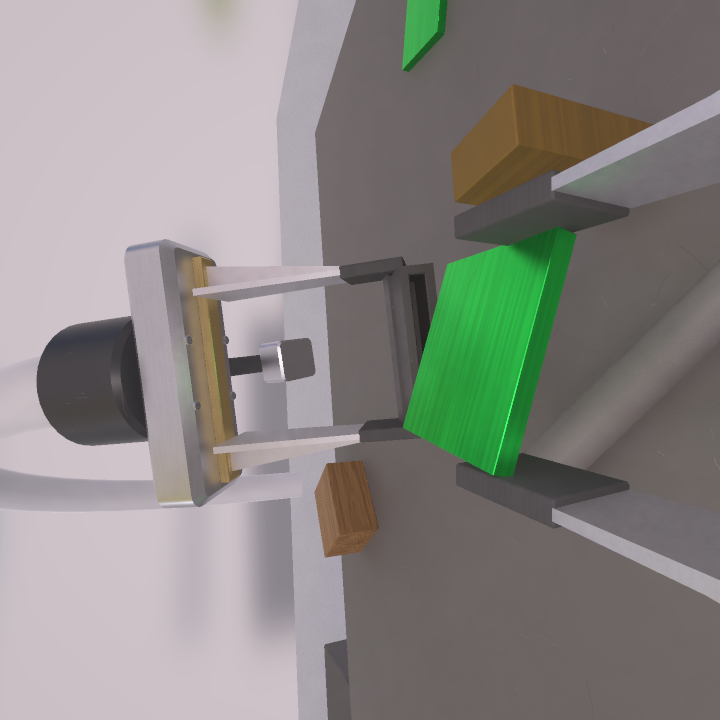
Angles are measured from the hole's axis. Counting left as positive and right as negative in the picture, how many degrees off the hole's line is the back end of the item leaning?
-13°

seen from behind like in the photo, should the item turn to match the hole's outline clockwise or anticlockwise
anticlockwise

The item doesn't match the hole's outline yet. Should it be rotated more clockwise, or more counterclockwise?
It should be rotated more counterclockwise.

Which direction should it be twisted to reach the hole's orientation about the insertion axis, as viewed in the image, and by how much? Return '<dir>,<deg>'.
counterclockwise,23

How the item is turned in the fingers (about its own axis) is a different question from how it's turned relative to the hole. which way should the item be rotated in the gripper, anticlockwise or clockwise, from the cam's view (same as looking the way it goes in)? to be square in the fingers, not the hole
anticlockwise

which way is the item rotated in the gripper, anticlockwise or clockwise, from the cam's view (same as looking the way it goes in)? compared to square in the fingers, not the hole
clockwise

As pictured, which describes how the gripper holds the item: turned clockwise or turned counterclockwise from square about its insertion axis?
It's held turned clockwise from square.

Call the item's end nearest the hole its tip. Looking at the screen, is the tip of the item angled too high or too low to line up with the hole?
Too high

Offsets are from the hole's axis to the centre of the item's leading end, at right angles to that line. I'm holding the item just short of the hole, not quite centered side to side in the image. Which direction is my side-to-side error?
Leftward.
